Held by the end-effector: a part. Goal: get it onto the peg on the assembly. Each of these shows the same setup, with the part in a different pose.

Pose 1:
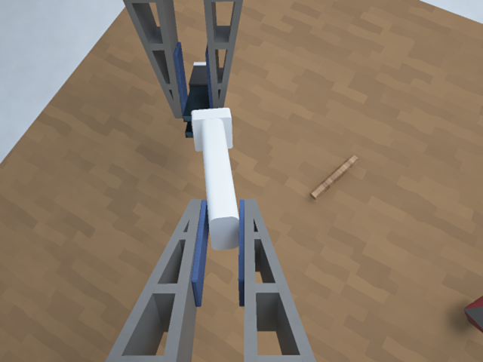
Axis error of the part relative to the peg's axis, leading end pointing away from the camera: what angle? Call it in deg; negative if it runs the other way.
-2

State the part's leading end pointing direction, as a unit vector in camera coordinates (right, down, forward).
[-0.13, -0.66, 0.74]

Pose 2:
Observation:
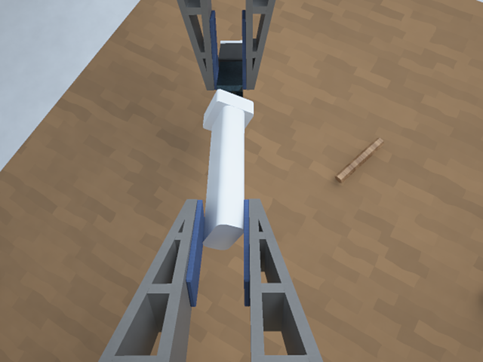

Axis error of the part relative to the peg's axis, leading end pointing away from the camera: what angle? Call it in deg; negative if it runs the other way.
-14

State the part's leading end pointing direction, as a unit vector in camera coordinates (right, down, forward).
[0.00, -0.78, 0.63]

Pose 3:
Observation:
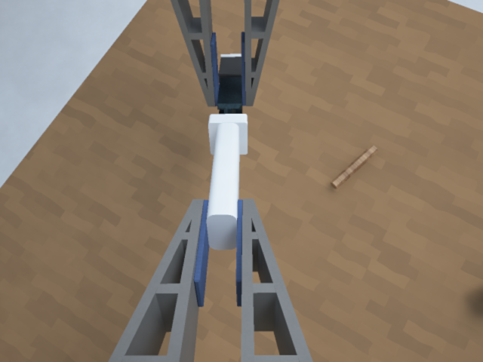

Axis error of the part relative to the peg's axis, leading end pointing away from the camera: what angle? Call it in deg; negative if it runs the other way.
0

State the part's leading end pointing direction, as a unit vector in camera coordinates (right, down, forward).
[0.00, -0.62, 0.78]

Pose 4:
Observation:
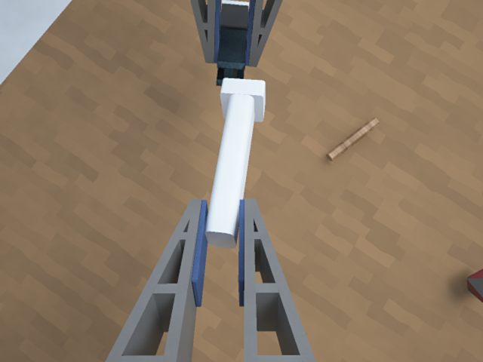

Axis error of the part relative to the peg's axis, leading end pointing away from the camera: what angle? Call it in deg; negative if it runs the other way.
-16

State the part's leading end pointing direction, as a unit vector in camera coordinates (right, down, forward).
[0.13, -0.88, 0.47]

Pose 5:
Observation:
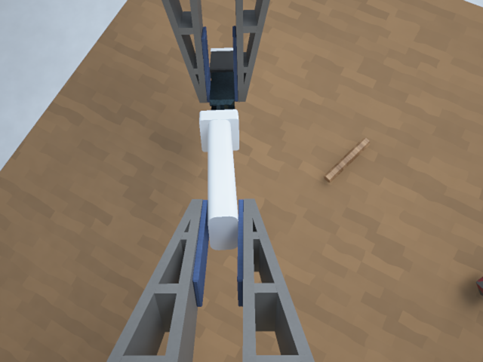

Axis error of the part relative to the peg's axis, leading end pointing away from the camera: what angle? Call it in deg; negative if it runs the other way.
-1

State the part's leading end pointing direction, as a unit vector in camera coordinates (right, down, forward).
[-0.07, -0.65, 0.75]

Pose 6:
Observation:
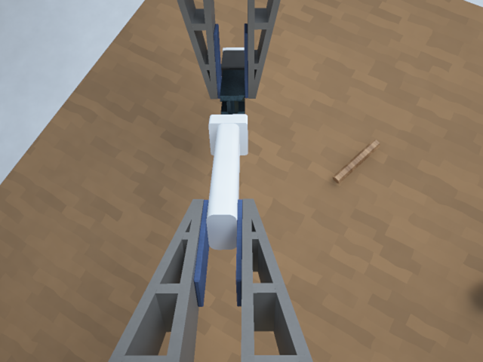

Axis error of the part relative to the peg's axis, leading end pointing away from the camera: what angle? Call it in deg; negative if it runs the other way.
0

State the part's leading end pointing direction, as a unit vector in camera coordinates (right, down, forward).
[0.01, -0.62, 0.79]
